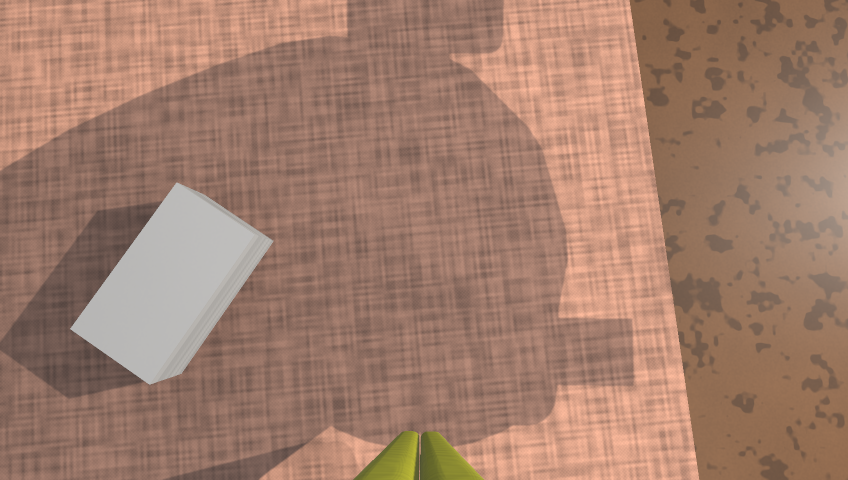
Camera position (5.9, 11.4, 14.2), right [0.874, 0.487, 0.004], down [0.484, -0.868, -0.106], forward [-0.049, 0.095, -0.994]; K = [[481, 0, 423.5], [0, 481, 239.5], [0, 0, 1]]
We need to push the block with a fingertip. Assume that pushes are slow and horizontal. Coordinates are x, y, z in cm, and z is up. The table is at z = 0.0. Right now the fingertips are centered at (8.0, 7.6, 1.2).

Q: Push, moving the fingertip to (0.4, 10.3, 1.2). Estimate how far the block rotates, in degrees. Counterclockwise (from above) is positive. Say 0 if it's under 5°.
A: 33
